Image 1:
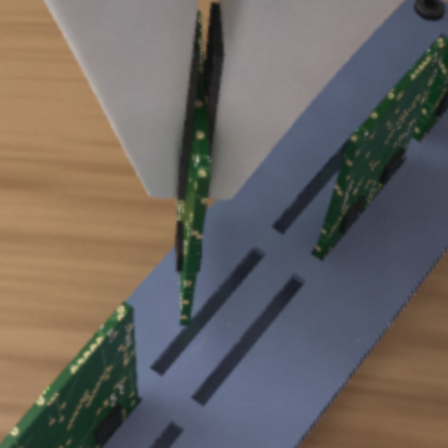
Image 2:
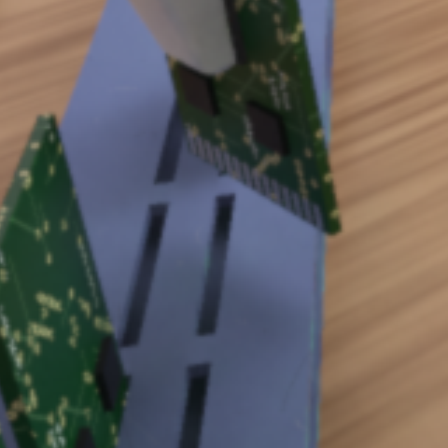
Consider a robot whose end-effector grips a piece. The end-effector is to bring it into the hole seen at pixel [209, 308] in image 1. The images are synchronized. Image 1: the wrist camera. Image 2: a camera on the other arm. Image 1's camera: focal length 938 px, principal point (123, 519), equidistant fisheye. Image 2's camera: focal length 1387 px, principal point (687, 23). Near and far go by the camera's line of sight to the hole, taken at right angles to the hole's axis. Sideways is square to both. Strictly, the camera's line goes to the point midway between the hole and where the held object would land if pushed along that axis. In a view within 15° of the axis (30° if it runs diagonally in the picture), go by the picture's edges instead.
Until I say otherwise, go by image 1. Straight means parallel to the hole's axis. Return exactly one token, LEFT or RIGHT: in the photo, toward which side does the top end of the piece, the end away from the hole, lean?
RIGHT

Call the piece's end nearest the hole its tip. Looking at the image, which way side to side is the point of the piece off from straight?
Left

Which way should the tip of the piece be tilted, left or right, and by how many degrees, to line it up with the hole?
Right, 2 degrees

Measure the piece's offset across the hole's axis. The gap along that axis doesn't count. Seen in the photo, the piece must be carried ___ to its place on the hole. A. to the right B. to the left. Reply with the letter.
A

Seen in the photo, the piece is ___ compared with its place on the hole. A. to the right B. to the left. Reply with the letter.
B

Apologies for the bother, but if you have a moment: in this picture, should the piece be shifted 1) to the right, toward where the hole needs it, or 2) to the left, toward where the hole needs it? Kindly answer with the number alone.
1

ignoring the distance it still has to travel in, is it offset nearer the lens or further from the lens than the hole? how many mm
further from the lens, 6 mm

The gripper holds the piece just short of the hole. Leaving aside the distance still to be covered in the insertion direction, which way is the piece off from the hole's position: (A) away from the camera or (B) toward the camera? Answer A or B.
A

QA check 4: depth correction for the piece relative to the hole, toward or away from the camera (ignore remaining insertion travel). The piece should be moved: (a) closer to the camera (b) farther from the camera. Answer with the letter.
a

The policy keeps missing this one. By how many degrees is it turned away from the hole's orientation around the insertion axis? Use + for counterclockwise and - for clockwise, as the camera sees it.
39°
